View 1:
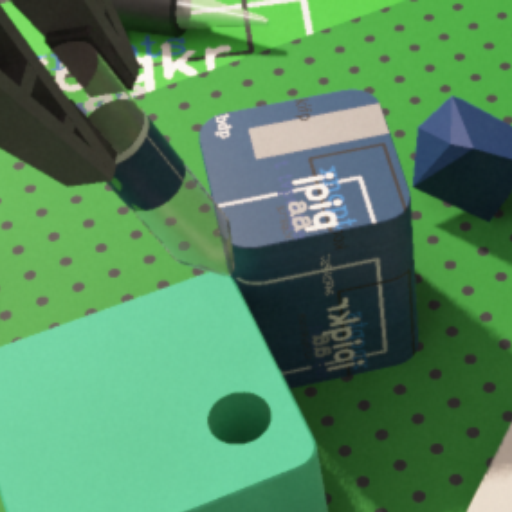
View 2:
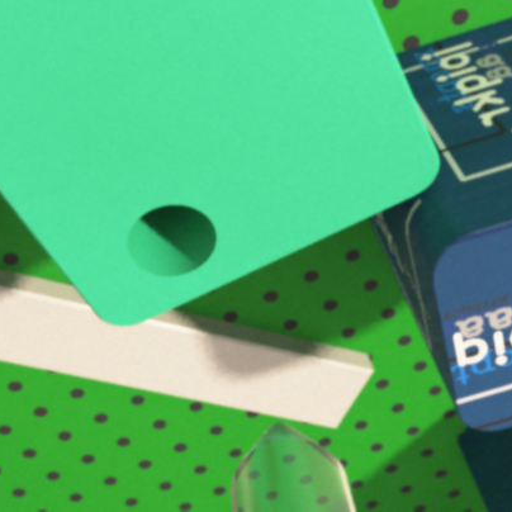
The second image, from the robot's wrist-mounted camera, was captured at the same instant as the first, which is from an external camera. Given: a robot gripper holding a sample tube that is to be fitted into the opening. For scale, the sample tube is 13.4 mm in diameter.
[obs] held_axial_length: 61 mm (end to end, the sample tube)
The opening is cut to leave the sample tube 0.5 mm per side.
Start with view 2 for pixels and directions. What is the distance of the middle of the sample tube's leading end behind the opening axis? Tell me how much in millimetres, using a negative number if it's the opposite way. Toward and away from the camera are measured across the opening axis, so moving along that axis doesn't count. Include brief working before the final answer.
View 2: leading end at (280, 434), opening at (172, 241)
View 1: leading end at (226, 269), opening at (239, 417)
Let g be the gap along the axis, d the offset away from view 2's camera, and s the offset to the right in view 2
s ≈ 9.6 mm
In view 2 it looks 26.2 mm out along the axis: 0.61 g + 0.79 d - 0.04 s = 26.2
In view 1 it looks 4.7 mm across the axis (right is positive): 0.99 d + 0.14 s = 4.7
Solving: g = 39.2 mm, d = 3.4 mm
Final answer: 3.4
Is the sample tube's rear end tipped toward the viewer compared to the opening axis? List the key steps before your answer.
If it were straight, the sample tube would be seen about 50° from end-on
It's seen about 31° from end-on
Its rear end leans 50 - 31 = 19° toward the viewer, so its leading end points away from the viewer
Final answer: Yes
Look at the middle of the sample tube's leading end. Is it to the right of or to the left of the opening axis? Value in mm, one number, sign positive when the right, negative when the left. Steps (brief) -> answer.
Leading end at (280, 434), opening at (172, 241)
Gap along the axis ≈ 39.3 mm
Pushed straight in, it lands at (234, 246)
Its miss has a component of 59.8 px to the right
Scale that way ≈ 6.24 px/mm
Offset = 59.8 / 6.24 = 9.6 mm
Final answer: 9.6
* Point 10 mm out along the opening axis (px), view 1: (233, 392)
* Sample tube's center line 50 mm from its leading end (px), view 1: (97, 115)
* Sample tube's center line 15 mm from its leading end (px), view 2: (291, 506)
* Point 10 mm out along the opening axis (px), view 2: (178, 281)
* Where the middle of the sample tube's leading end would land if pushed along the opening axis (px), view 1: (252, 381)
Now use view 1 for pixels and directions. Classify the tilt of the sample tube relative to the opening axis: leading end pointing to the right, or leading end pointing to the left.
Right
